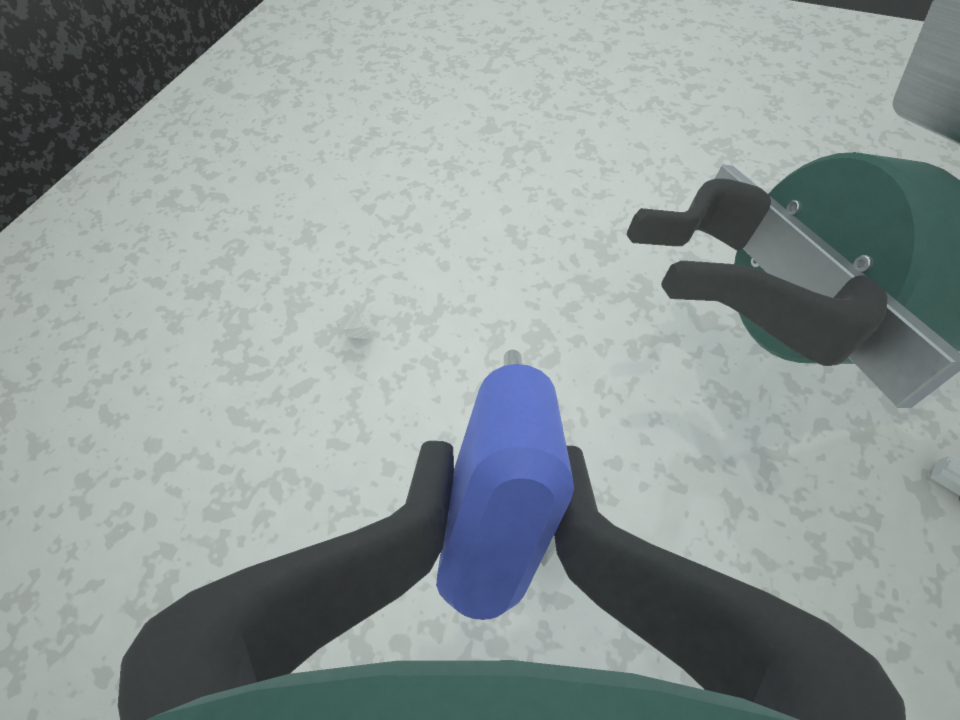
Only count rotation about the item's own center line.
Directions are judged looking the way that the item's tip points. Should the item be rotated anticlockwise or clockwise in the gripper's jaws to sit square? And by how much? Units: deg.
Anticlockwise, 15°
